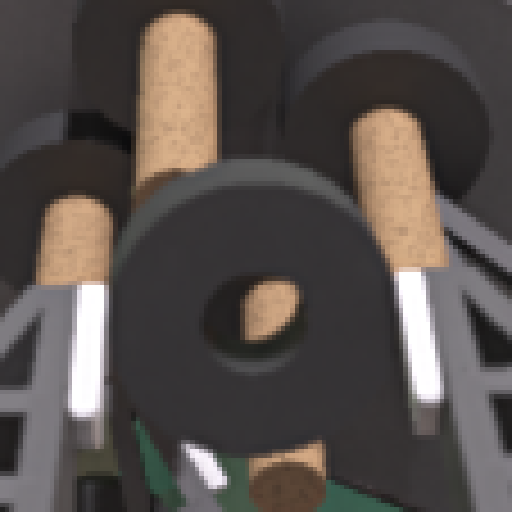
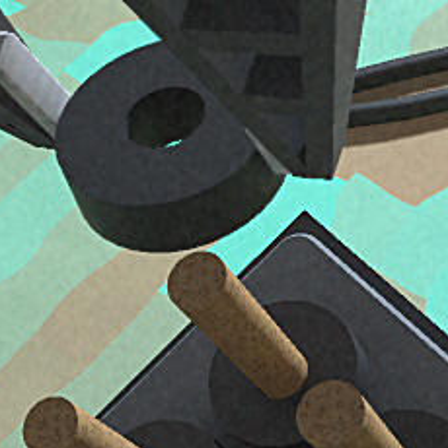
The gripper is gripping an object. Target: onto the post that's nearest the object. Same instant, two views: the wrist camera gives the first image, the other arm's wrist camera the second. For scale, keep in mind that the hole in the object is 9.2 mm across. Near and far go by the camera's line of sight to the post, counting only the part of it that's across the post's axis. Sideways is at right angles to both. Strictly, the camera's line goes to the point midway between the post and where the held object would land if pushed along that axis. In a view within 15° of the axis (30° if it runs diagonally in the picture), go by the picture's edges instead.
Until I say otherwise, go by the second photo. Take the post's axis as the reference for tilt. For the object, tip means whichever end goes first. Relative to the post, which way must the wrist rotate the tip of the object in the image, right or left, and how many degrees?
Right, 14 degrees

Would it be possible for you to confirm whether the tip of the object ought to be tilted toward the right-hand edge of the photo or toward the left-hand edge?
It ought to be tilted toward the right-hand edge.

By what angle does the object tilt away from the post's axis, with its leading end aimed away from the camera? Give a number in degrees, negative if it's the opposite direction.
-5

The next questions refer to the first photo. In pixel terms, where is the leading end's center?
(246, 292)

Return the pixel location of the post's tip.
(176, 205)

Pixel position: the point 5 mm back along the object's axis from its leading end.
(251, 311)

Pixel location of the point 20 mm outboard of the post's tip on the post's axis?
(175, 318)

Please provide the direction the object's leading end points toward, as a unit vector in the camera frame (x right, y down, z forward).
[-0.03, -0.29, 0.96]

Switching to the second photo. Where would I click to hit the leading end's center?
(182, 168)

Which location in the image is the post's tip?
(196, 280)

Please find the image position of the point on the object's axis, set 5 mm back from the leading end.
(171, 136)

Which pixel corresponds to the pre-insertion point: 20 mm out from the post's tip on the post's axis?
(131, 209)

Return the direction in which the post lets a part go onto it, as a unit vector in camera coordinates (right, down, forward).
[0.40, 0.28, 0.87]

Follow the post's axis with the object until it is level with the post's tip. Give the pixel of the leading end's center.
(251, 256)

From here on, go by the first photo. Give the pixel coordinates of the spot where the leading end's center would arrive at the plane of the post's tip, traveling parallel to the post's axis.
(240, 163)

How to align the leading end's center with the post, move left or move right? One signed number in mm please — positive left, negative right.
6.6

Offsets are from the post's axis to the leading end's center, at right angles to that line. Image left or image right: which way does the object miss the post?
Image right
